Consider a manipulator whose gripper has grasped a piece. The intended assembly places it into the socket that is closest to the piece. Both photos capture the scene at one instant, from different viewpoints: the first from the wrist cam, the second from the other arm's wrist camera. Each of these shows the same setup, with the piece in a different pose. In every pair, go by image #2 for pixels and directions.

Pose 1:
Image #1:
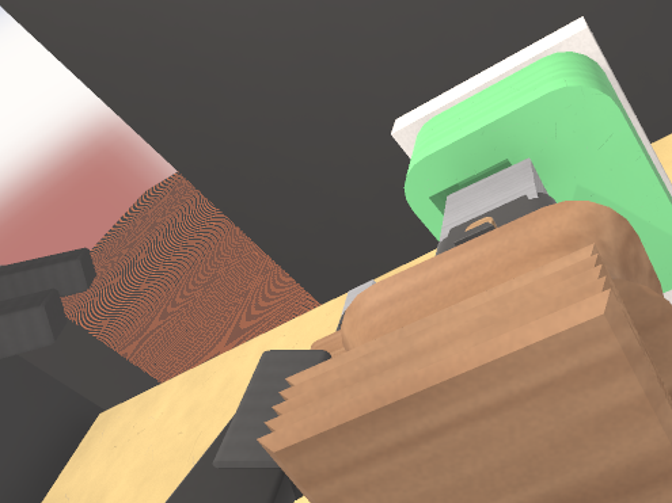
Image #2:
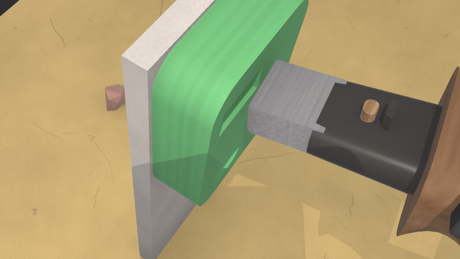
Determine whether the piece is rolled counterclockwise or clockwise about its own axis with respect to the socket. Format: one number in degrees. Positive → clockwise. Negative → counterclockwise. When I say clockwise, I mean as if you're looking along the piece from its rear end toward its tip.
4

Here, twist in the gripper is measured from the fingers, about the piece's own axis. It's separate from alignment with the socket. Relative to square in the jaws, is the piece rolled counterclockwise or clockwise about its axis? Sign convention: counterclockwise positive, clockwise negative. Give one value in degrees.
26

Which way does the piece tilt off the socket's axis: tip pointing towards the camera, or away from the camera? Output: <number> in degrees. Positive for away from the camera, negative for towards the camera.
4

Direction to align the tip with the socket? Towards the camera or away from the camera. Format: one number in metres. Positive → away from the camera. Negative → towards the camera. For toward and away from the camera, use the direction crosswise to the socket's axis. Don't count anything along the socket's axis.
-0.003
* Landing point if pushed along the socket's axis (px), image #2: (250, 88)
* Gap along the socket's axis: 0.004 m

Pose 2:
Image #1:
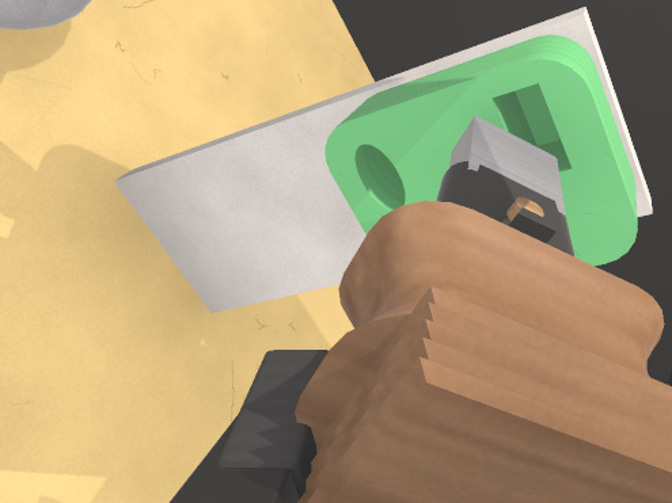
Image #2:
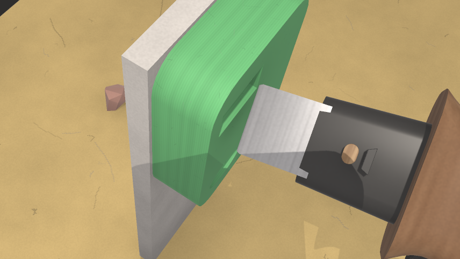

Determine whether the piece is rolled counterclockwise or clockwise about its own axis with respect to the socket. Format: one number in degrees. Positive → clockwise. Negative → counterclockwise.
-37

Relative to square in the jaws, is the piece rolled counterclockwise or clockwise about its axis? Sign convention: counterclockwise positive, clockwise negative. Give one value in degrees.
-31

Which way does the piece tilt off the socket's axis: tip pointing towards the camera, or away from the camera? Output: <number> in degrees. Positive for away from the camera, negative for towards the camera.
3

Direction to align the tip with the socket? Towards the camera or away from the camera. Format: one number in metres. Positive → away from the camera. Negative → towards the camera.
-0.006
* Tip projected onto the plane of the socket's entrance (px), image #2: (239, 111)
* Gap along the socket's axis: 0.004 m
